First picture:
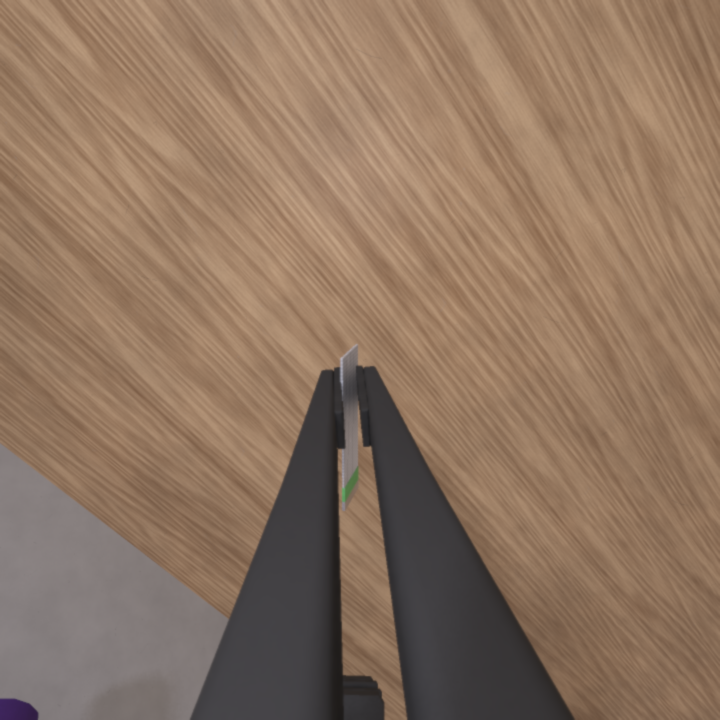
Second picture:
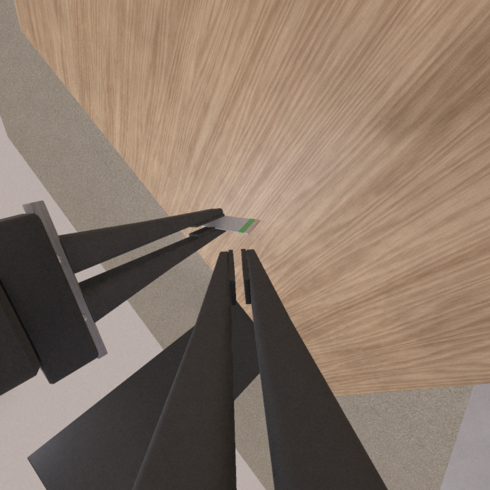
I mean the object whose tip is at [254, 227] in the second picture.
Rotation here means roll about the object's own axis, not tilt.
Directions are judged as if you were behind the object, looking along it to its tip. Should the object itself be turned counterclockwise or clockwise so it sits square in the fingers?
Counterclockwise

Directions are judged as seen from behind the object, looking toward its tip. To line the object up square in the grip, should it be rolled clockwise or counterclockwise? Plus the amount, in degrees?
Counterclockwise, 22.6°

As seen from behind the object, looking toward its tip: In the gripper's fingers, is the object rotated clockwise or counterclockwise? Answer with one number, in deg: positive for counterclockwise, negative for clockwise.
-22.6

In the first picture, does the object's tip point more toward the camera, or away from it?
Away
